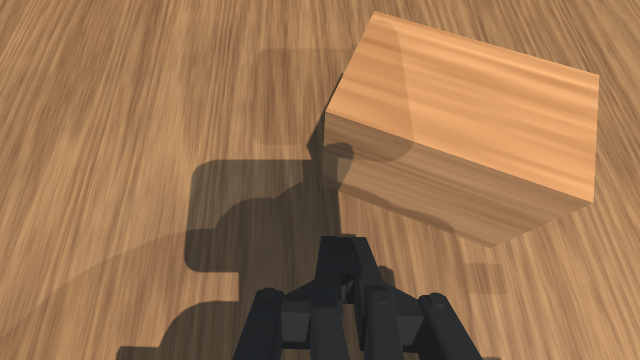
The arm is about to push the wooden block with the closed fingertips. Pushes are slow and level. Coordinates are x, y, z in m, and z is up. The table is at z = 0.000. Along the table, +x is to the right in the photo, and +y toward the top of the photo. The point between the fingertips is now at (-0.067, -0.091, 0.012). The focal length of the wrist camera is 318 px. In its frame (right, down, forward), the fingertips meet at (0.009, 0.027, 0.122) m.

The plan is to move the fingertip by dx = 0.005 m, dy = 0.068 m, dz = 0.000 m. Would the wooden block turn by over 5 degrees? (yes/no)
yes

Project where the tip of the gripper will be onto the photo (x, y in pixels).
(348, 106)

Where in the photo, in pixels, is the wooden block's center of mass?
(436, 139)
